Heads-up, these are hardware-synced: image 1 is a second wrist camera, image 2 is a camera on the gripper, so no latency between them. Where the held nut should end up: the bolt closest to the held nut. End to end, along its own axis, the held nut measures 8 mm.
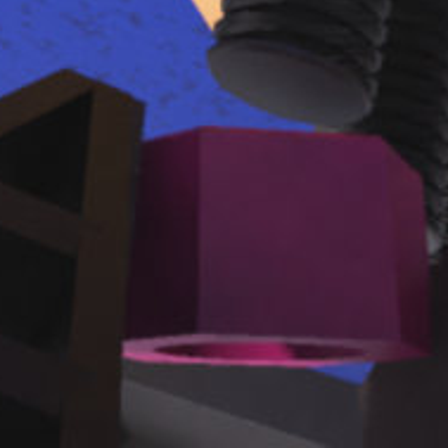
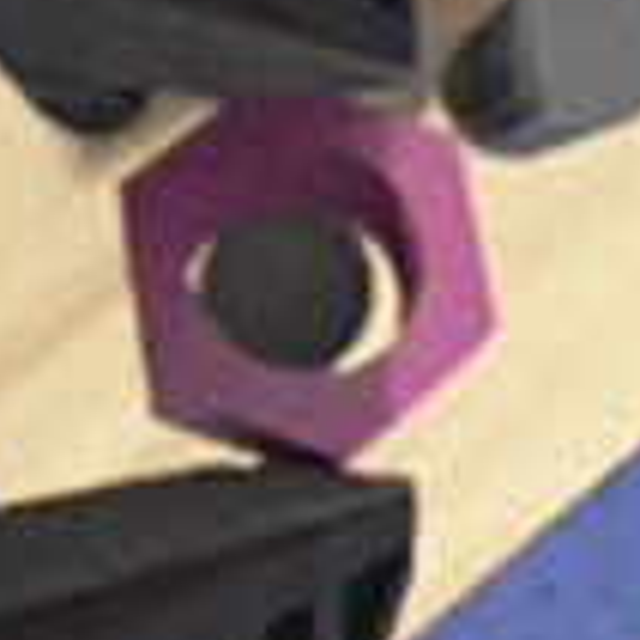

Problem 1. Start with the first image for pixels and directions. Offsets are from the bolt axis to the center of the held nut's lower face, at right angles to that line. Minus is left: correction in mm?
0.7 mm
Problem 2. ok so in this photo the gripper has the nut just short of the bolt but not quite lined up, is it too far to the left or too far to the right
too far to the left
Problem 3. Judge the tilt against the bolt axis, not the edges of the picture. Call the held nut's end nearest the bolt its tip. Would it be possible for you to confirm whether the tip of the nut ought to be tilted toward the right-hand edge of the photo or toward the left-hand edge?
It ought to be tilted toward the right-hand edge.
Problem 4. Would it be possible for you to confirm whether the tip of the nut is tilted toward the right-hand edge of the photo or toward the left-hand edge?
It is tilted toward the left-hand edge.
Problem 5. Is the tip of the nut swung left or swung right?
It's swung left.
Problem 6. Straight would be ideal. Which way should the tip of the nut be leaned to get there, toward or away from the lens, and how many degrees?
Away from the lens, 5.9°
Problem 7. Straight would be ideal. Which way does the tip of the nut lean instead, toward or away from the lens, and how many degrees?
Toward the lens, 5.9°
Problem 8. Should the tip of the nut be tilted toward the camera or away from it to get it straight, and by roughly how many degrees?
Away from the camera, 5.9°
